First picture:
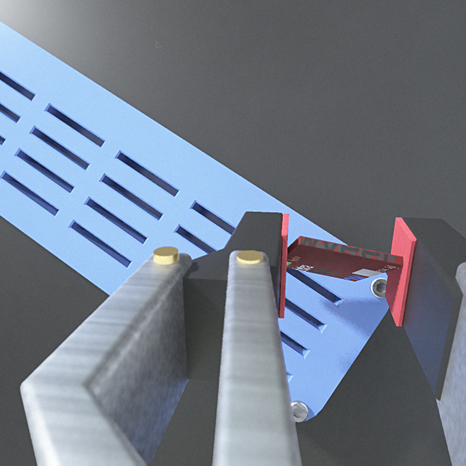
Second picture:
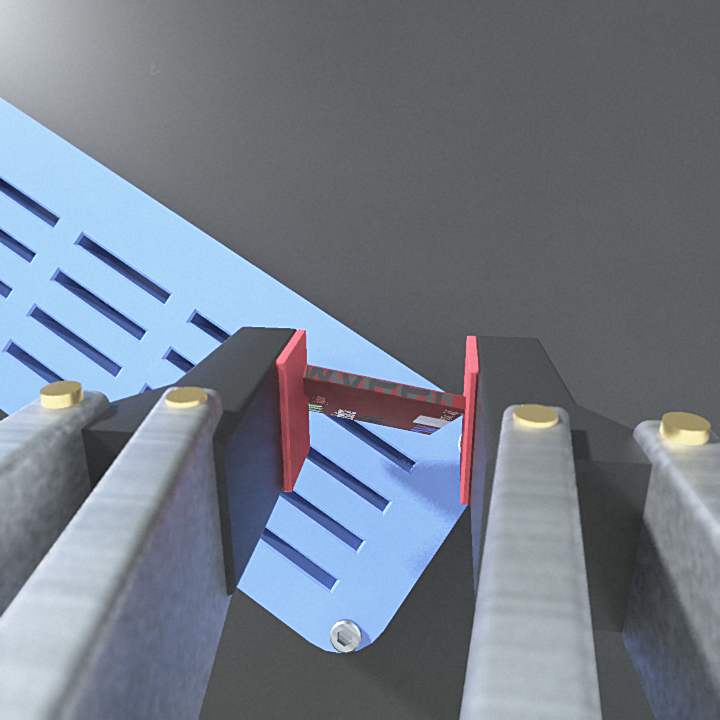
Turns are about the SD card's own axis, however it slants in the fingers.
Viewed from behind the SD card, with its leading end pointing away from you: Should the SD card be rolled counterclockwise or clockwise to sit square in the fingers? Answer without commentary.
Counterclockwise
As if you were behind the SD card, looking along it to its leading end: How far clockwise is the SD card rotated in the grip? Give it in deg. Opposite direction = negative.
6.9
